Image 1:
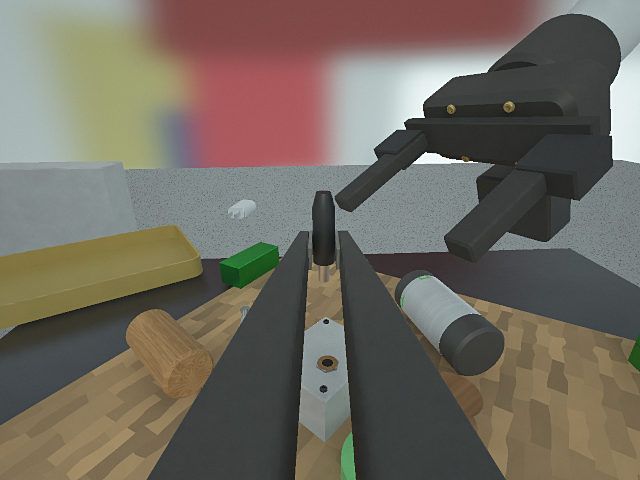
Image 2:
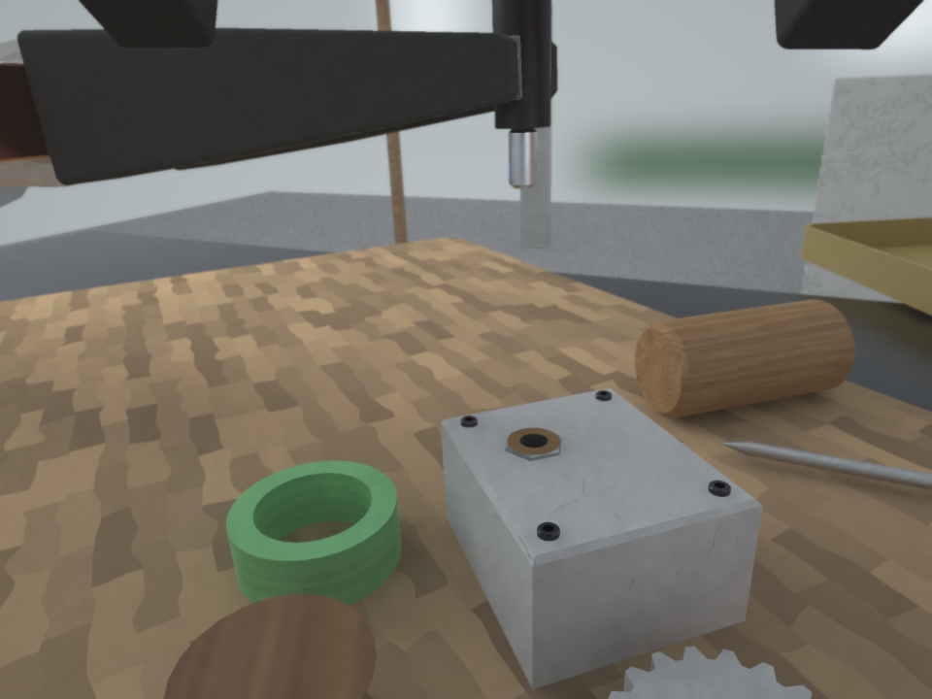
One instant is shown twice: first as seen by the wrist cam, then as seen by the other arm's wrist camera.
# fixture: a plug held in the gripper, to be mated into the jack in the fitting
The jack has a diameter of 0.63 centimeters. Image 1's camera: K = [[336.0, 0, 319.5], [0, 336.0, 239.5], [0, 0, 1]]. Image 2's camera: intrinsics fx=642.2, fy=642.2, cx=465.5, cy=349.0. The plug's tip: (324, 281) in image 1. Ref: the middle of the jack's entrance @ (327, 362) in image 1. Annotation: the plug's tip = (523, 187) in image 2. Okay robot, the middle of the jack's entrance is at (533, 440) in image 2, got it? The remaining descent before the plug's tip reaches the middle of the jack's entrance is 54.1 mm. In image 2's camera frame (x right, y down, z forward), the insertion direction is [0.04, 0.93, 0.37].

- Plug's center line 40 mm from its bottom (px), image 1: (323, 202)
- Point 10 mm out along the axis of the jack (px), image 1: (327, 348)
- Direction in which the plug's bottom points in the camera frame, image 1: [0.01, 0.92, 0.39]
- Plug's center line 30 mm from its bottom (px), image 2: (521, 13)
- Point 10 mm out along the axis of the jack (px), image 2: (533, 399)
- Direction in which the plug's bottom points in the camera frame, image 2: [0.04, 0.93, 0.37]
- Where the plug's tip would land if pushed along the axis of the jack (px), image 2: (525, 434)
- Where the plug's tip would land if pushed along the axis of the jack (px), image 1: (324, 366)
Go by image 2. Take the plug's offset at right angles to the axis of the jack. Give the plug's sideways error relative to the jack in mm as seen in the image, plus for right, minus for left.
-2 mm
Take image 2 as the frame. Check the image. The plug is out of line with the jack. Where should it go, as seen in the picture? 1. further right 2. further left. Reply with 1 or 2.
1
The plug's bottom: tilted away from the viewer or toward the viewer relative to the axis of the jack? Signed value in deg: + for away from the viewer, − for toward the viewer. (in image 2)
0
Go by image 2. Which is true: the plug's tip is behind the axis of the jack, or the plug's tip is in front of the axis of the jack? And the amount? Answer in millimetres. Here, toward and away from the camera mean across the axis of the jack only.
Behind, 3 mm
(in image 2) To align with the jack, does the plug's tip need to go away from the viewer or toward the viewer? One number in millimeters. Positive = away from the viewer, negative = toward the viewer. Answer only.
-3
